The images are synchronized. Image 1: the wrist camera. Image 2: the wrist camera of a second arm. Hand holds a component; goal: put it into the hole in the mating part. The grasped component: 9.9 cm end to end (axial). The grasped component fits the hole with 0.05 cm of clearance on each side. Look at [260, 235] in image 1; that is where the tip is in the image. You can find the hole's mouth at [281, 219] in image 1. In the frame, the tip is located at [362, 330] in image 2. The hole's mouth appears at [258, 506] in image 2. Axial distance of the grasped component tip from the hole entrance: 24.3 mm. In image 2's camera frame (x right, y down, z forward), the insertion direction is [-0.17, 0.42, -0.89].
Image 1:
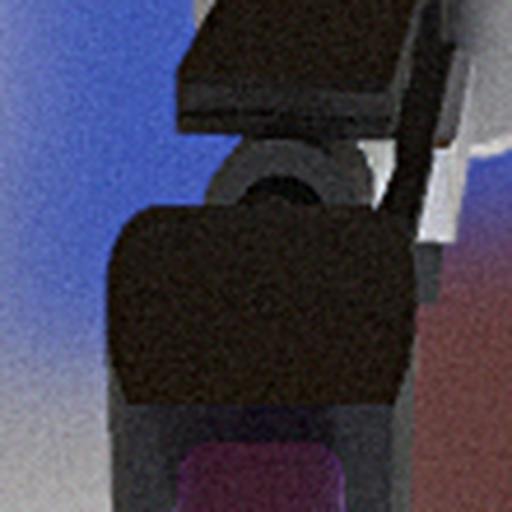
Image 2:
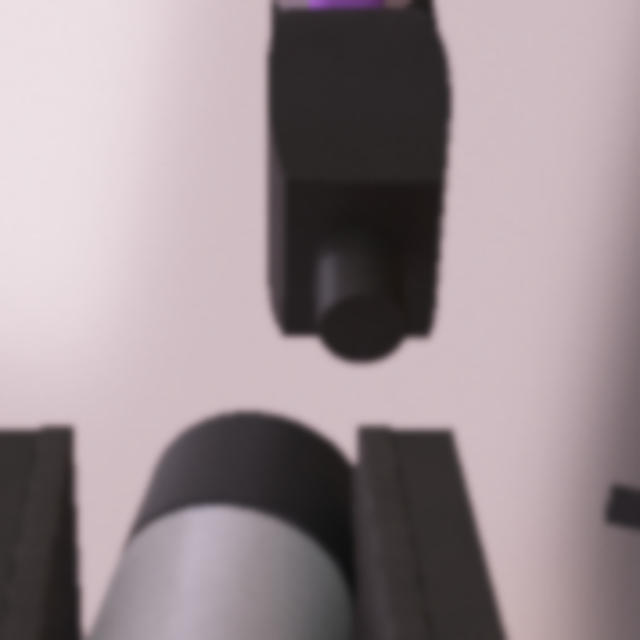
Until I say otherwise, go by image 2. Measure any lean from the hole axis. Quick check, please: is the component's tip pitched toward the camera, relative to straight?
No

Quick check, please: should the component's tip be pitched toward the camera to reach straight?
Yes

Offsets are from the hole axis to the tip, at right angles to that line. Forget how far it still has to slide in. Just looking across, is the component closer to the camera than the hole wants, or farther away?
closer
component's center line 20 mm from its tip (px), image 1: [260, 337]
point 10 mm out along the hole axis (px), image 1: [264, 247]
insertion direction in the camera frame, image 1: [0.17, -0.29, 0.94]
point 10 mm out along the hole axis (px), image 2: [278, 433]
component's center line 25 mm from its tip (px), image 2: [354, 173]
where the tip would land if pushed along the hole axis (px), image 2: [329, 490]
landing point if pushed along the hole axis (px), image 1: [301, 169]

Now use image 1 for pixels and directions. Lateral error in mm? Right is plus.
2 mm

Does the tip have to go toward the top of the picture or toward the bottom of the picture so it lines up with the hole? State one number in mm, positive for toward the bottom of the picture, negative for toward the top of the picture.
5

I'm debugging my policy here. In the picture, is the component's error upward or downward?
Upward
